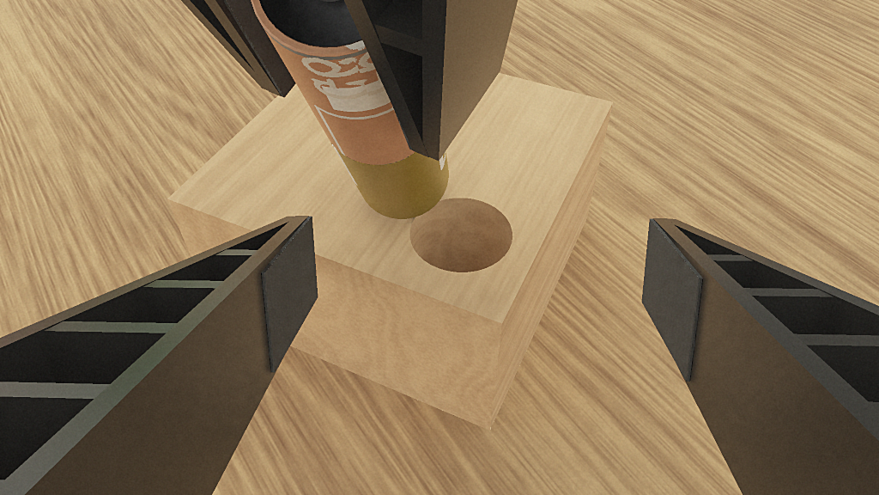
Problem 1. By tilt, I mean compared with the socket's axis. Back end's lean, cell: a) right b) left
b
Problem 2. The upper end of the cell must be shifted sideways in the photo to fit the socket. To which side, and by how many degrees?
Right, 4°
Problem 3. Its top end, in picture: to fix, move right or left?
right
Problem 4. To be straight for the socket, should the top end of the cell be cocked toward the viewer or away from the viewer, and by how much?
Away from the viewer, 29°
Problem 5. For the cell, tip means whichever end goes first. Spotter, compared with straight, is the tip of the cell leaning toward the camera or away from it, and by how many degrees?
Away from the camera, 29°
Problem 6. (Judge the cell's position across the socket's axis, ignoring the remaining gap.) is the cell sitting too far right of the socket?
no
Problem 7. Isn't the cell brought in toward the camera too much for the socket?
No
